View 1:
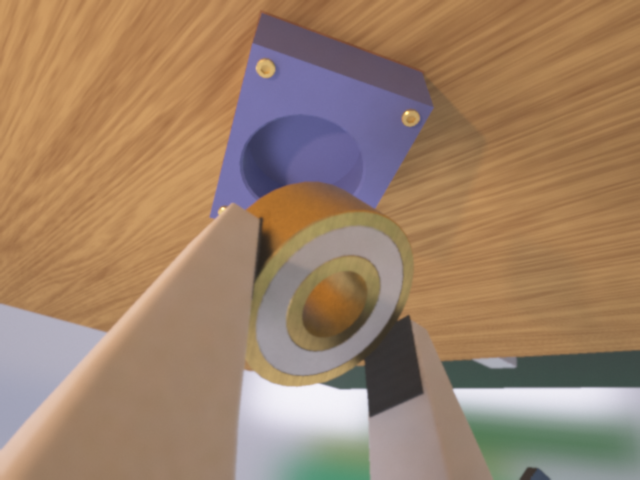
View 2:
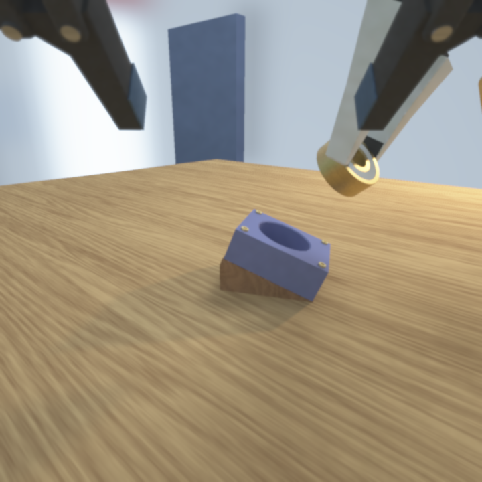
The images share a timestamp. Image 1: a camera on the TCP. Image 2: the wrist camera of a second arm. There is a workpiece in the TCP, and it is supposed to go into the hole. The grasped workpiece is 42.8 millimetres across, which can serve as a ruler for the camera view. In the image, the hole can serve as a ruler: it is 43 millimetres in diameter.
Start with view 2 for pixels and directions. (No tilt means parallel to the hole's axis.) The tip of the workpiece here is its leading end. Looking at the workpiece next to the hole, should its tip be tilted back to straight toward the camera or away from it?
Its tip should be tilted back toward the camera.
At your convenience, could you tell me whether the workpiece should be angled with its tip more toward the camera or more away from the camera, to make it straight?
Toward
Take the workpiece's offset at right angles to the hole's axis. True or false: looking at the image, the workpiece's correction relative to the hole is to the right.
False
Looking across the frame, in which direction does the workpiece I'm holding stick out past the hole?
To the right.
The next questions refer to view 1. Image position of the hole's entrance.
(302, 171)
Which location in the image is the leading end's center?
(297, 267)
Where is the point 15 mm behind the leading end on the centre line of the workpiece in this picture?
(330, 299)
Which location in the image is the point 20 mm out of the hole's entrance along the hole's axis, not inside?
(300, 207)
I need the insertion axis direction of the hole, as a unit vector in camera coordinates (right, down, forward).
[0.01, -0.70, 0.72]
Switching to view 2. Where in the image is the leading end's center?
(338, 170)
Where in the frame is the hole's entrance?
(284, 235)
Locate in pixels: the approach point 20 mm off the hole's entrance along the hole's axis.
(295, 212)
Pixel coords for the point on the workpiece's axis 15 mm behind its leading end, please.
(355, 158)
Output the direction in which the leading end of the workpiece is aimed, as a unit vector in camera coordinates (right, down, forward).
[-0.53, 0.39, 0.75]
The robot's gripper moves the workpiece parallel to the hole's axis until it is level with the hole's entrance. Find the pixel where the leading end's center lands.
(303, 241)
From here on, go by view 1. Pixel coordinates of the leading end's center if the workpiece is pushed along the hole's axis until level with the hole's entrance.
(306, 133)
